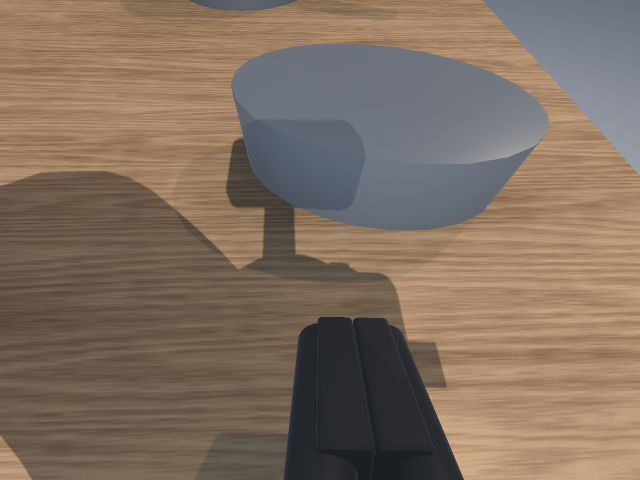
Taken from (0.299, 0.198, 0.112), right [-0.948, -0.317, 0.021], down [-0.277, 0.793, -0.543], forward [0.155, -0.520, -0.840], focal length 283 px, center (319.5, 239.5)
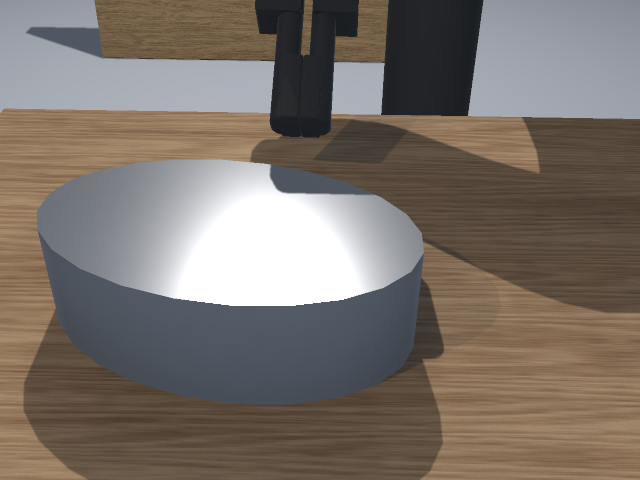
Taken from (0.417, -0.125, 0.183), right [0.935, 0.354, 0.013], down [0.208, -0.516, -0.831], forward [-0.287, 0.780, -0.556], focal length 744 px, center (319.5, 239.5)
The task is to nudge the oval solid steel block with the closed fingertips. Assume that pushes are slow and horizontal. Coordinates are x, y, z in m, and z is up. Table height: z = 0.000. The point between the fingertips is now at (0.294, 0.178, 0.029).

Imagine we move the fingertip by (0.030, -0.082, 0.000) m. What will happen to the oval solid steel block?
It slides, and turns clockwise by about 10° (seen from above).

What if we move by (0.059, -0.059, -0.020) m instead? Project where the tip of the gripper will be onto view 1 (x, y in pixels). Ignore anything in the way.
(259, 195)

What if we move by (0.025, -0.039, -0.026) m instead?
(311, 255)
